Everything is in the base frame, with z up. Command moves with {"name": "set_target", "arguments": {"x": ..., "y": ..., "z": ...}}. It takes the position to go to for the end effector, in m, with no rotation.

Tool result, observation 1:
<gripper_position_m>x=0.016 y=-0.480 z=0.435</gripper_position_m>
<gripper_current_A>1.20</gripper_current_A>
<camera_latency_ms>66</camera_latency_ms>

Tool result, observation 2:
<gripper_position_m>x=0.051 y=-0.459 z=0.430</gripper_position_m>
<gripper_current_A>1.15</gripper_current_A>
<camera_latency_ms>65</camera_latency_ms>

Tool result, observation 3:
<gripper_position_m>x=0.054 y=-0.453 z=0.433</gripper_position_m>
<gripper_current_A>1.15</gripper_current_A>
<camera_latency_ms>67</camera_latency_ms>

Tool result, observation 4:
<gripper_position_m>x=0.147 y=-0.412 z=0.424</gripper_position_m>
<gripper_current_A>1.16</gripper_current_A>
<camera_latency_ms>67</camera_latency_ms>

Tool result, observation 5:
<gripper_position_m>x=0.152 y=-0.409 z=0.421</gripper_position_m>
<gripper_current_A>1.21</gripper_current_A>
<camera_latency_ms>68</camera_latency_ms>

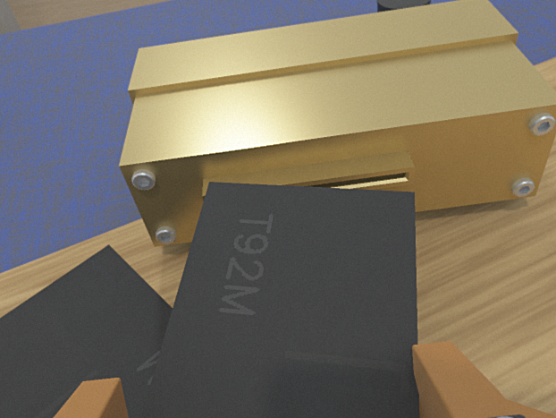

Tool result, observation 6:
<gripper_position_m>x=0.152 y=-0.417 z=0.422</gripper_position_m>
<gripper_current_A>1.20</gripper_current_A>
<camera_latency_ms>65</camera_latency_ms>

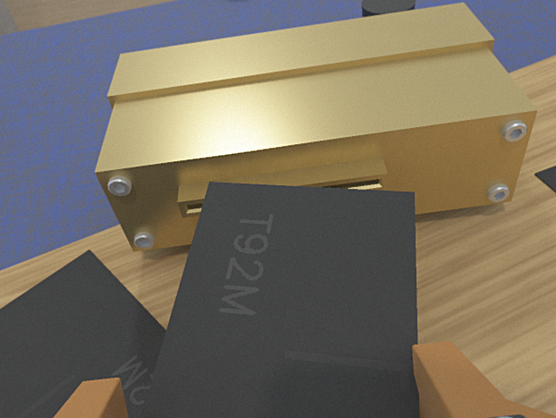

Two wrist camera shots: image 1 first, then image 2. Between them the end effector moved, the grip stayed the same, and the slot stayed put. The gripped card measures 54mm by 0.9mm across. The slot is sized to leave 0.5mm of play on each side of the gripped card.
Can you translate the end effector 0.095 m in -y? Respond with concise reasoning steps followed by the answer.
Now at x=0.152 y=-0.417 z=0.422
Move by x=0.000 y=-0.095 z=0.000
x: 0.152 + 0.000 = 0.152
y: -0.417 - 0.095 = -0.512
z: 0.422 + 0.000 = 0.422
=> {"name": "set_target", "arguments": {"x": 0.152, "y": -0.512, "z": 0.422}}
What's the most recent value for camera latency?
65 ms
